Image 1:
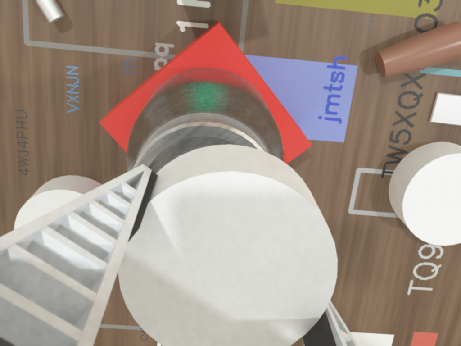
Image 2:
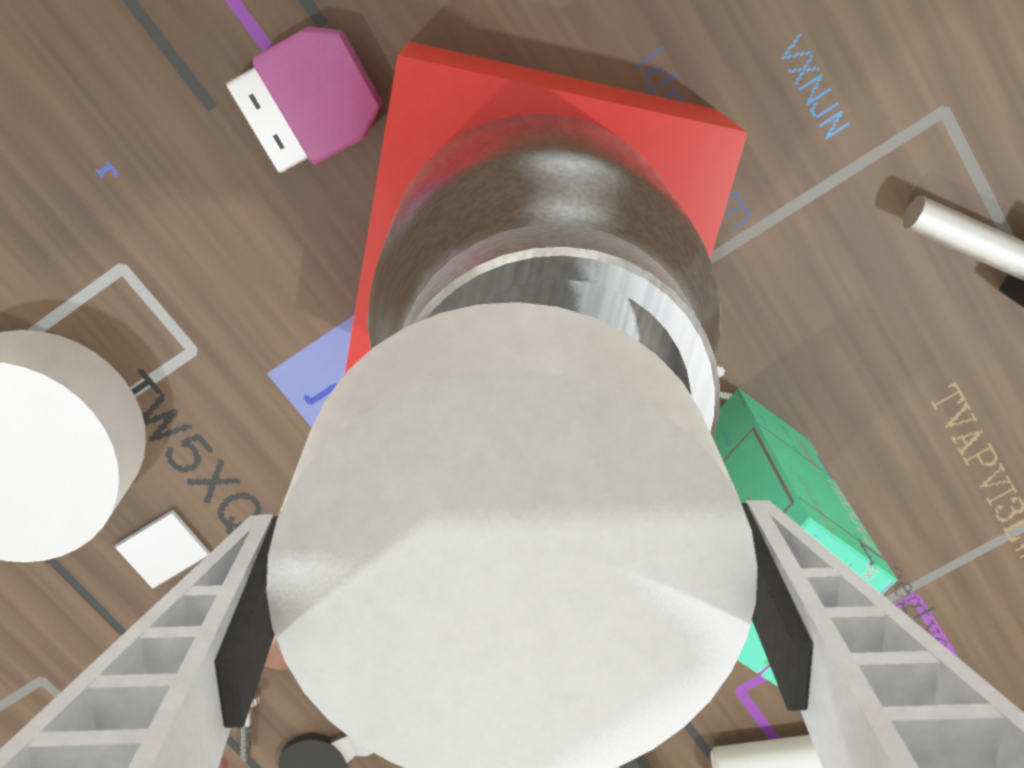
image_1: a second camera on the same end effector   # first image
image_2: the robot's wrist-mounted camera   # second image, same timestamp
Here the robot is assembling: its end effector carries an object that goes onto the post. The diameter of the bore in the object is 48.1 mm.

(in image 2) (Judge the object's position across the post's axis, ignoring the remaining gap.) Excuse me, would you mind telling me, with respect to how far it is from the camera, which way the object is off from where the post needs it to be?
Too far from the camera

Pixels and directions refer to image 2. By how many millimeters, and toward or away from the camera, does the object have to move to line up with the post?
2 mm toward the camera.

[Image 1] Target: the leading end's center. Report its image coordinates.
(226, 233)

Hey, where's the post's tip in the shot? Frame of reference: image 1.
(203, 195)

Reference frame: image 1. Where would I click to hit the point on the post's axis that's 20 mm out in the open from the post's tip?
(202, 222)

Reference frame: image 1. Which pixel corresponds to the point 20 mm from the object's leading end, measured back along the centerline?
(228, 272)

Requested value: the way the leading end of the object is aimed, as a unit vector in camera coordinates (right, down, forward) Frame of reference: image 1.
[-0.03, -0.34, 0.94]

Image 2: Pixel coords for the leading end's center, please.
(509, 500)

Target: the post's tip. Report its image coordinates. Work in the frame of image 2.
(555, 410)

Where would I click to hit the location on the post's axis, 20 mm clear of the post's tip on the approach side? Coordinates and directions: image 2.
(563, 476)

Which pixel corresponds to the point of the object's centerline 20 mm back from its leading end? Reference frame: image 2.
(512, 592)

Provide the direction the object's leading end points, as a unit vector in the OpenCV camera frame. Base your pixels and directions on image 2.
[-0.02, -0.38, 0.92]

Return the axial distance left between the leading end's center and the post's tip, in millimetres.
22 mm

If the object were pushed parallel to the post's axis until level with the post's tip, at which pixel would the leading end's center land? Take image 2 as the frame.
(507, 425)

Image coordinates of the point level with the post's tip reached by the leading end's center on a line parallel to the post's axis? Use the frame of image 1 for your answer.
(224, 202)

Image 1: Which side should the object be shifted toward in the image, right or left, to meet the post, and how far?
Left, 7 mm
